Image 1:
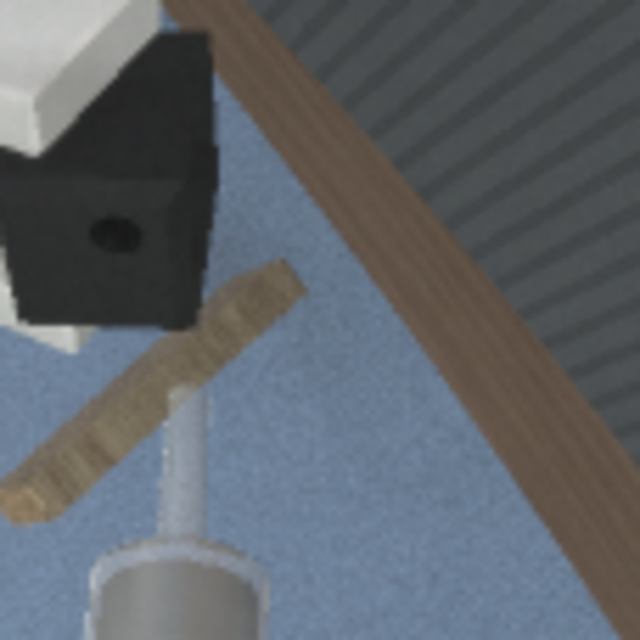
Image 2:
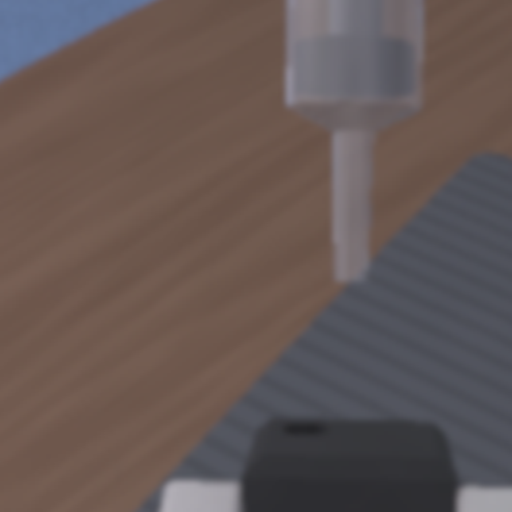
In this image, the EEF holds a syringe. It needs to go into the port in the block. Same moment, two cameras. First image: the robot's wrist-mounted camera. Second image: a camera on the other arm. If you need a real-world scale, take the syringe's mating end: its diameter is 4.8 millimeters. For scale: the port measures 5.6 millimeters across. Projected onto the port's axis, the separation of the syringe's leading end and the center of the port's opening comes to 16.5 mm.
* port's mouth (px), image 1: (116, 235)
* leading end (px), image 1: (189, 397)
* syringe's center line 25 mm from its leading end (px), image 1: (177, 619)
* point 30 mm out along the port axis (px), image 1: (72, 477)
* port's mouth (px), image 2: (305, 429)
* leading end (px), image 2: (350, 280)
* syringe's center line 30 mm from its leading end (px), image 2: (355, 36)
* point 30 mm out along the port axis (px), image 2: (308, 171)
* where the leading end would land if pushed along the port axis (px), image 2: (348, 411)
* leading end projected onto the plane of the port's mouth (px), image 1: (207, 271)
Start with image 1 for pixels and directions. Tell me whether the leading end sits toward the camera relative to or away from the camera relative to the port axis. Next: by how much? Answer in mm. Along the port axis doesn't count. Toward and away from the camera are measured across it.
away, 3 mm
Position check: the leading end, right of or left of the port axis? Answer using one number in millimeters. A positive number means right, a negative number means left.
+10
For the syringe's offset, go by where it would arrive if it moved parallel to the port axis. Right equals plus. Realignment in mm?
-10 mm
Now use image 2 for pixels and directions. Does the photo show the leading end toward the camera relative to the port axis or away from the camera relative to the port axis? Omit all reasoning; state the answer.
away
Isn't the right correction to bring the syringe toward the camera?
Yes
